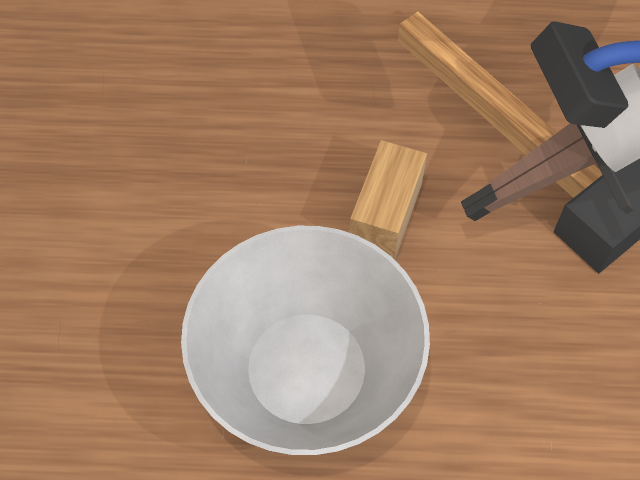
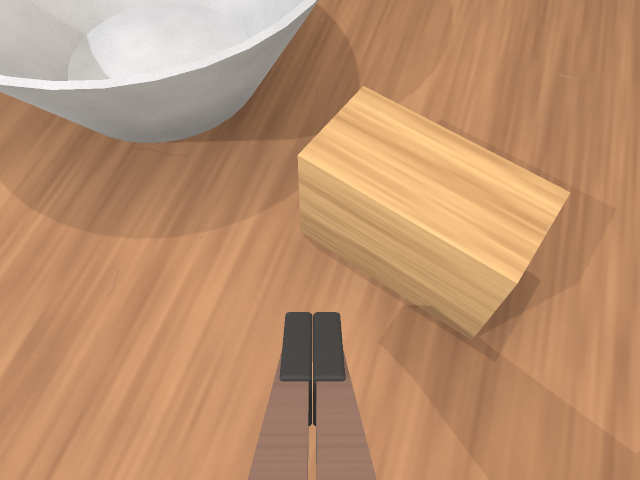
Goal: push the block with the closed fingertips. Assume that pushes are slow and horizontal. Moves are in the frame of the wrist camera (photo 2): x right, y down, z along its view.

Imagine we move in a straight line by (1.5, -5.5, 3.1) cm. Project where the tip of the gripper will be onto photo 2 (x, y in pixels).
(358, 150)

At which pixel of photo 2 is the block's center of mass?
(418, 214)

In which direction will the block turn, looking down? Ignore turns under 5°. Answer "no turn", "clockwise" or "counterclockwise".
clockwise

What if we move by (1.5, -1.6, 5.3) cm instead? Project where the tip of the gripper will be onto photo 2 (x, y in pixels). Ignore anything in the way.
(355, 265)

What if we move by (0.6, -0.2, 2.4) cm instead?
(331, 312)
